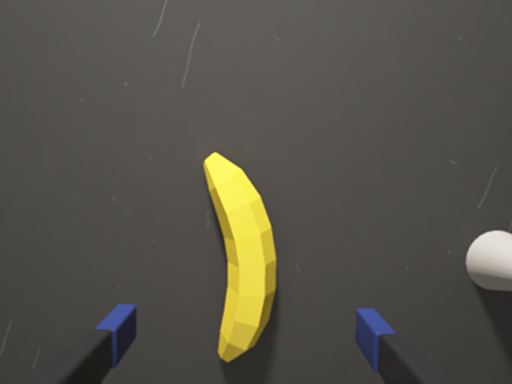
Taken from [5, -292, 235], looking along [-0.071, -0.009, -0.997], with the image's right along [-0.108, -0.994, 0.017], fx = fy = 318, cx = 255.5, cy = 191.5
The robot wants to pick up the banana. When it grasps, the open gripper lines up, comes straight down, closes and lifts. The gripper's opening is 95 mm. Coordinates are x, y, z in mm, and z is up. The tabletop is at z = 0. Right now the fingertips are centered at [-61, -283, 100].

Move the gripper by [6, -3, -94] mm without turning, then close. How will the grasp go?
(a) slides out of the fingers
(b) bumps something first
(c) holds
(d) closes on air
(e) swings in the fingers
c

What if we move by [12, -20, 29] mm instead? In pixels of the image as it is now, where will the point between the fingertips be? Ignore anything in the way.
[299, 322]

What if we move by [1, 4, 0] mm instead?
[236, 322]

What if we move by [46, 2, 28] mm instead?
[225, 231]

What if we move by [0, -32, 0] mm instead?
[320, 314]

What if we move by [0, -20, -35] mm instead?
[284, 287]

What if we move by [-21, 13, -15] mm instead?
[225, 352]
